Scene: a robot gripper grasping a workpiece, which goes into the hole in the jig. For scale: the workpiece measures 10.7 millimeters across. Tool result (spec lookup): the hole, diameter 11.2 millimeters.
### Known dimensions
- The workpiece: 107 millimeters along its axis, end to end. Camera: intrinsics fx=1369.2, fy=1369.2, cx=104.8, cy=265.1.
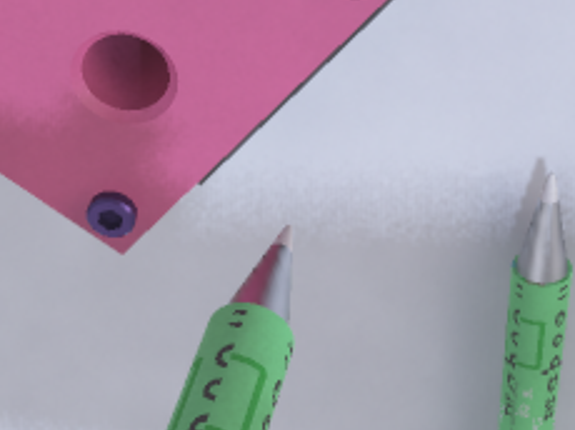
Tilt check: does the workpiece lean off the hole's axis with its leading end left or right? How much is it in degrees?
right, 7°
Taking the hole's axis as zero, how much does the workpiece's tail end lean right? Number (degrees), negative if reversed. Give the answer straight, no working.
-7
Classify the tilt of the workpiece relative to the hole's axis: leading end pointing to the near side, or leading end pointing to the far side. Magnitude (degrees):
near side, 2°
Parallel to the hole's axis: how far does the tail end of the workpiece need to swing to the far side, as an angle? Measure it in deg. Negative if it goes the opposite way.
-2
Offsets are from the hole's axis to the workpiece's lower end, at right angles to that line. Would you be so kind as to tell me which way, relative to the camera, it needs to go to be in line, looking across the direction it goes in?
Toward the camera
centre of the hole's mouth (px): [123, 78]
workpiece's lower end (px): [288, 227]
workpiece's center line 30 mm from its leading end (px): [232, 386]
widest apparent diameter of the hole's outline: 90 px
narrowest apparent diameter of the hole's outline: 74 px
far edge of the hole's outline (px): [117, 114]
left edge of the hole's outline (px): [80, 68]
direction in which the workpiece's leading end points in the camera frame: [0.31, -0.63, 0.71]
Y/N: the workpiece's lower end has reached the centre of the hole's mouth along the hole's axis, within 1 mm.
yes
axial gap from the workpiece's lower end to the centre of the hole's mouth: 0.0002 m
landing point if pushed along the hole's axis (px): [289, 226]
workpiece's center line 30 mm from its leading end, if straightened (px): [265, 390]
